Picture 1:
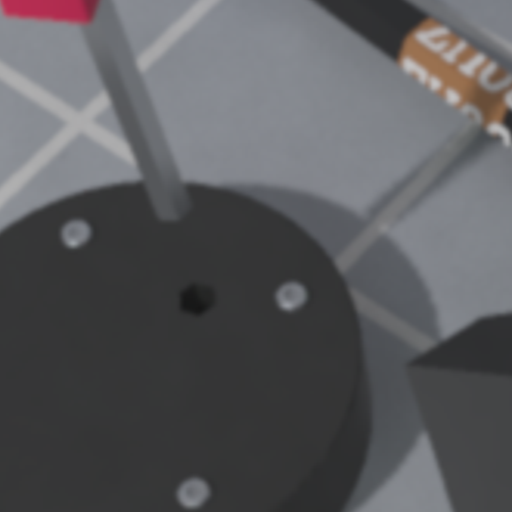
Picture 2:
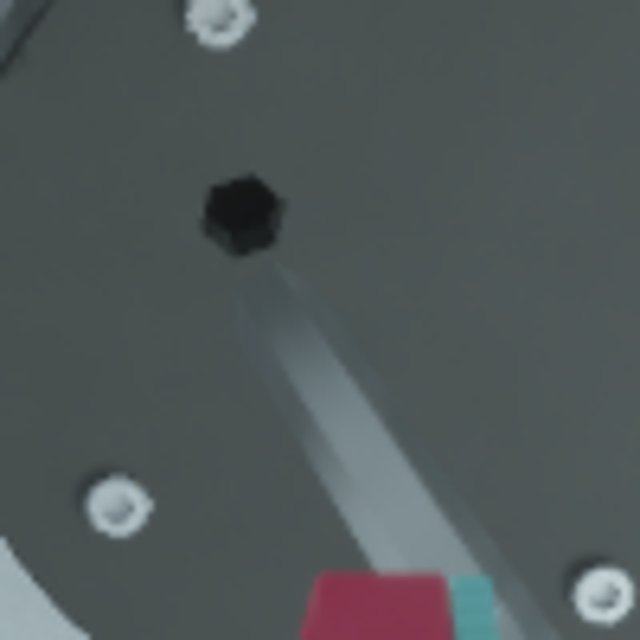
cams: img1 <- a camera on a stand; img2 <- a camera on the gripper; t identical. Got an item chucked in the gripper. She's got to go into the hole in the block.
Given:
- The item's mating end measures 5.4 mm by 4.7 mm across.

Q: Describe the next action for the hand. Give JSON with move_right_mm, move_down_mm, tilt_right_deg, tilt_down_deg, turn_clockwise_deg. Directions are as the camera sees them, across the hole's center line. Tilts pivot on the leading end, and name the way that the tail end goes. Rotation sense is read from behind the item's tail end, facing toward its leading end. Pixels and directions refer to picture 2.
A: {"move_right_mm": -0.6, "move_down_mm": 0.3, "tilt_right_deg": -7, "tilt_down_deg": -1, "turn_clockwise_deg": 12}
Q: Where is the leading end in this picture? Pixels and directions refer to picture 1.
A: (173, 205)
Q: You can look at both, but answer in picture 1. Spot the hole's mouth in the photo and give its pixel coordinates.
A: (197, 299)
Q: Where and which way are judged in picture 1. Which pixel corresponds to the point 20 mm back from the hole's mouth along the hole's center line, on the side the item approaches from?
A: (175, 215)
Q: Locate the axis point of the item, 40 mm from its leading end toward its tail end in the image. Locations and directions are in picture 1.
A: (108, 44)
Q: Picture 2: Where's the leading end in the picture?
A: (272, 306)
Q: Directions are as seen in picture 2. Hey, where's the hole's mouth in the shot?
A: (243, 216)
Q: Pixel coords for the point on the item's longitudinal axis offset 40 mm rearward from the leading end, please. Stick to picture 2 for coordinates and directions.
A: (418, 533)
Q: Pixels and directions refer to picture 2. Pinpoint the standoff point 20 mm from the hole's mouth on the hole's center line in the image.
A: (258, 297)
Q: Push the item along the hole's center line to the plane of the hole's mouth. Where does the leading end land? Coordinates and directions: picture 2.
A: (253, 212)
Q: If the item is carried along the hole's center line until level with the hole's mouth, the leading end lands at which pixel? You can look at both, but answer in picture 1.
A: (198, 303)
